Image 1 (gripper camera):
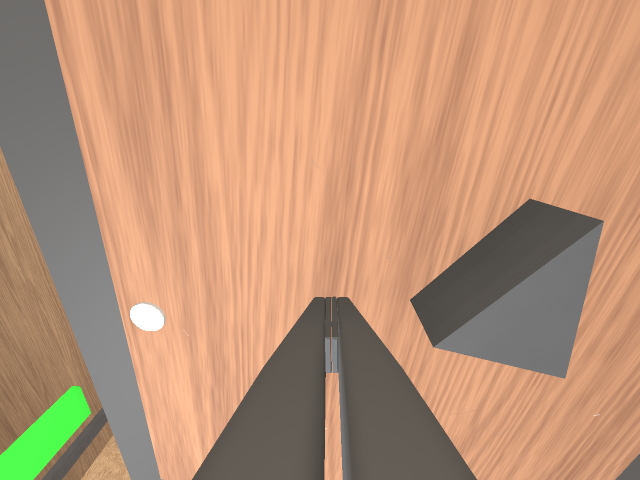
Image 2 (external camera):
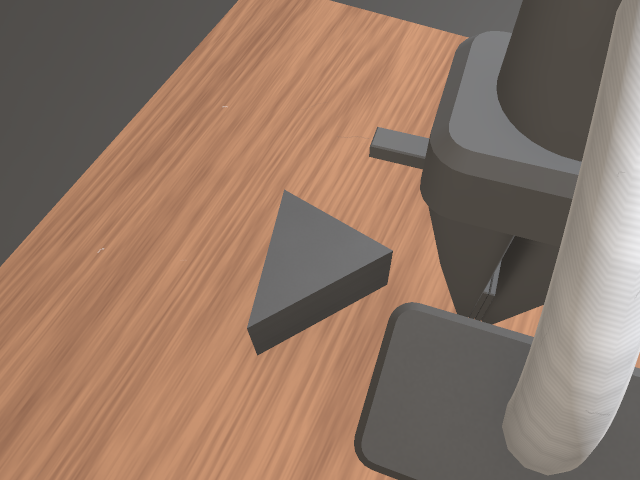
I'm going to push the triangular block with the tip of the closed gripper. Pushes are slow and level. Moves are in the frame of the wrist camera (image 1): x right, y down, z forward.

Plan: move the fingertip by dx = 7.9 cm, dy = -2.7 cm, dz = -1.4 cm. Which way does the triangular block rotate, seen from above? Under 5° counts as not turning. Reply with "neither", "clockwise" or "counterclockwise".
clockwise

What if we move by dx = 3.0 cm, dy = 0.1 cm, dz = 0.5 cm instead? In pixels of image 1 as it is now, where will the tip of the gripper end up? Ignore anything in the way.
(392, 309)
